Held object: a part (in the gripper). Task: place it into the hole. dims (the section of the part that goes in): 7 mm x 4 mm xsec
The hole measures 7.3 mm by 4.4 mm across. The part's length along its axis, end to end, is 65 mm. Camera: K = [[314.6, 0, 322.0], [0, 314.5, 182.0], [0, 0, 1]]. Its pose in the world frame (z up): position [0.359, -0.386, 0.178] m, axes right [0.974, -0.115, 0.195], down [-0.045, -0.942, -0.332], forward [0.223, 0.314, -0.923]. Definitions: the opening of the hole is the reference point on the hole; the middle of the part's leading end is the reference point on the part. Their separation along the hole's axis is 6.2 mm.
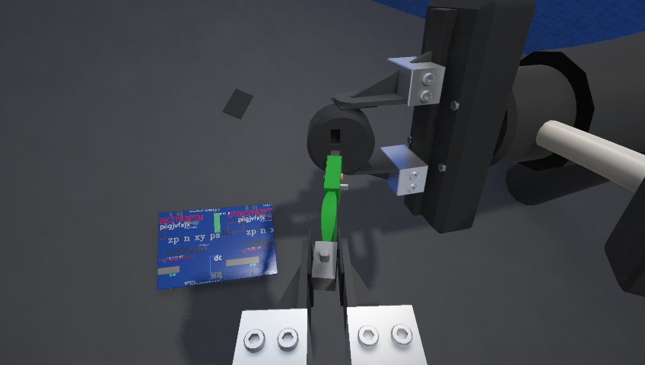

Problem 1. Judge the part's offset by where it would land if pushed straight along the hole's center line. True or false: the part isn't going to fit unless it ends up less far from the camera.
True
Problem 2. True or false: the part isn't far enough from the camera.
False
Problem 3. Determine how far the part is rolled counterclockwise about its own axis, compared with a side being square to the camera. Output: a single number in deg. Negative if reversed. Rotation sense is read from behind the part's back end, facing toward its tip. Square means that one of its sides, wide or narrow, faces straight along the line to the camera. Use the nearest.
+4
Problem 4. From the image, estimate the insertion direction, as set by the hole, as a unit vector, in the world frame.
[0.20, 0.76, -0.62]
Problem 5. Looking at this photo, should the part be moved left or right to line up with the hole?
It should be moved right.
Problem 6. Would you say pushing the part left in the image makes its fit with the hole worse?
Yes
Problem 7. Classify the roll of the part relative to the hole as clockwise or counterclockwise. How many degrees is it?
counterclockwise, 1°
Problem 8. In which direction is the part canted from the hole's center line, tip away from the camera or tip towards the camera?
towards
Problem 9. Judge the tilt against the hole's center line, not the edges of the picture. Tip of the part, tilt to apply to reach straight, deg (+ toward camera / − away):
-15°
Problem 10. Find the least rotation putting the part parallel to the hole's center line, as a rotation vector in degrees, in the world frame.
[-16, 6, 2]
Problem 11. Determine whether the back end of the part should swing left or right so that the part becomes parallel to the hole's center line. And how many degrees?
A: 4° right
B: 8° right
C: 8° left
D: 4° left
B
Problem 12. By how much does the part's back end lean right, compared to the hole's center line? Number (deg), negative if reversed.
-8
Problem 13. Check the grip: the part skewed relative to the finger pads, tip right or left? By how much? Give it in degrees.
right, 7°
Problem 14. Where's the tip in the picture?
(335, 155)
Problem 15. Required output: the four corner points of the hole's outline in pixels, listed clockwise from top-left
(330, 129), (340, 129), (340, 143), (331, 144)
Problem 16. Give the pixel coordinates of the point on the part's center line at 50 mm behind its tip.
(327, 246)
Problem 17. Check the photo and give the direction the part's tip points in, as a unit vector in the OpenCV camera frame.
[0.09, -0.74, 0.67]
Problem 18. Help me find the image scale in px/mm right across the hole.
2.1
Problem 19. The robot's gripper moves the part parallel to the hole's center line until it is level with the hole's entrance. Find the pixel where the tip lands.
(334, 149)
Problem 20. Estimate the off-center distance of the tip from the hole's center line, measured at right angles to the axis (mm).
6.9 mm
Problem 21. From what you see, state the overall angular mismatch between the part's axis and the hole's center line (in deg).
17°
